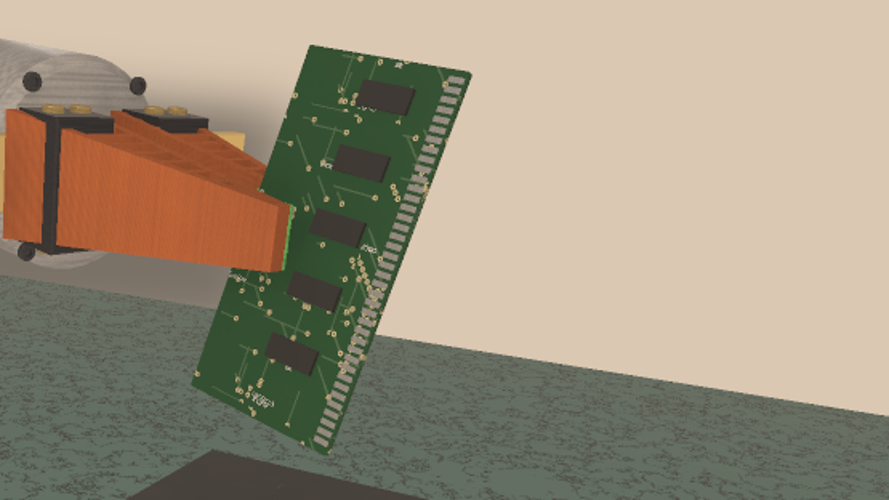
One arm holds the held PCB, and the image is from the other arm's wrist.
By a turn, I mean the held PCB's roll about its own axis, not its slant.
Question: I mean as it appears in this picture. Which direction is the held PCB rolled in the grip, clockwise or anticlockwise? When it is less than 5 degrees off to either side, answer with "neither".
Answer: Clockwise

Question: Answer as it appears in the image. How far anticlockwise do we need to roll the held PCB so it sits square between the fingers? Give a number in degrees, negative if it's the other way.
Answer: 18

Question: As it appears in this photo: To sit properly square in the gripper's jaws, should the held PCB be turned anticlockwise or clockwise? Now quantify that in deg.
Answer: Anticlockwise, 18 degrees

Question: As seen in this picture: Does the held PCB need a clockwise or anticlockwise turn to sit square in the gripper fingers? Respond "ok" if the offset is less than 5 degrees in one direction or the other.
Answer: Anticlockwise
